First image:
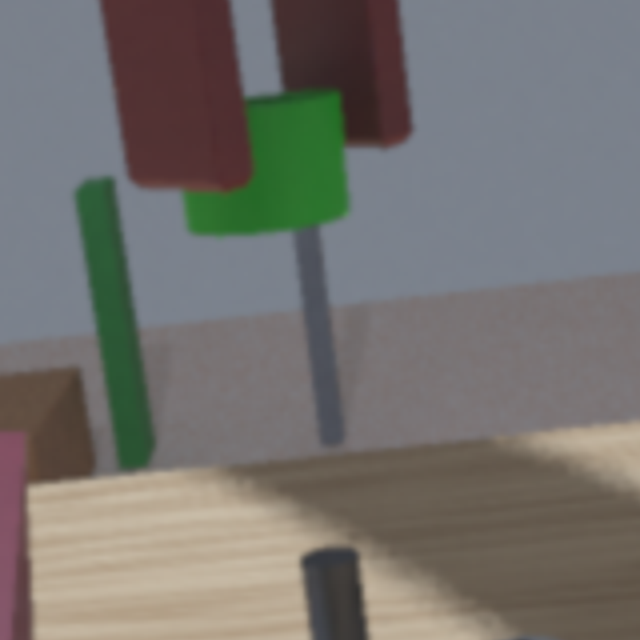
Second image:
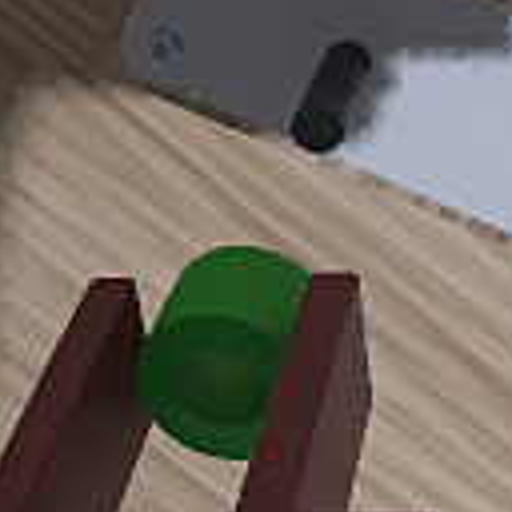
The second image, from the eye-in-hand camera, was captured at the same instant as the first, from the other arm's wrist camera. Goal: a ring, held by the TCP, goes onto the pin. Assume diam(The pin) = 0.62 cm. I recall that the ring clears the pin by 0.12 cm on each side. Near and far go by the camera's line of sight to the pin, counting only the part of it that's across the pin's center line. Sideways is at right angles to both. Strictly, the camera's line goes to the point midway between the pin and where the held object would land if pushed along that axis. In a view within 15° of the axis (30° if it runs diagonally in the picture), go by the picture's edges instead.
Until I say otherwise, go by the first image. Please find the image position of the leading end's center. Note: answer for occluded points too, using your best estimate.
[269, 222]
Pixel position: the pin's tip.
[329, 556]
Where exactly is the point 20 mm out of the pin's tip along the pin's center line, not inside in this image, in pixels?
[305, 369]
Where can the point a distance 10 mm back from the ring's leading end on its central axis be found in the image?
[257, 119]
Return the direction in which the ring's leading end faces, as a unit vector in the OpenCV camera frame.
[0.11, 0.96, 0.27]
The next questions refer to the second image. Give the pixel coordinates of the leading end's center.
[252, 316]
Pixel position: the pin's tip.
[317, 130]
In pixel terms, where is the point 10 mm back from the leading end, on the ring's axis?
[225, 378]
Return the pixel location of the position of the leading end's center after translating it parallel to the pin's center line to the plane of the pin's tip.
[319, 150]
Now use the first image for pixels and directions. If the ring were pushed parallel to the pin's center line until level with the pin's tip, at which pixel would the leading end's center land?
[312, 551]
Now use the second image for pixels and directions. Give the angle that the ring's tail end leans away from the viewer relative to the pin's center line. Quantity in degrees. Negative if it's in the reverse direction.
1
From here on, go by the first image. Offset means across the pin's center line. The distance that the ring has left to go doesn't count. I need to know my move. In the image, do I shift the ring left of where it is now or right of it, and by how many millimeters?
Right of it, 1.7 mm
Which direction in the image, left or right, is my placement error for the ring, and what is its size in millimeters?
Left, 1.7 mm
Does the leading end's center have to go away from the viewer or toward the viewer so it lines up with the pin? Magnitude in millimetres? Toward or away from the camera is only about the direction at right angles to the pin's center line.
Toward, 1.9 mm
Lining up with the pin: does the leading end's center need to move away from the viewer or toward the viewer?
Toward
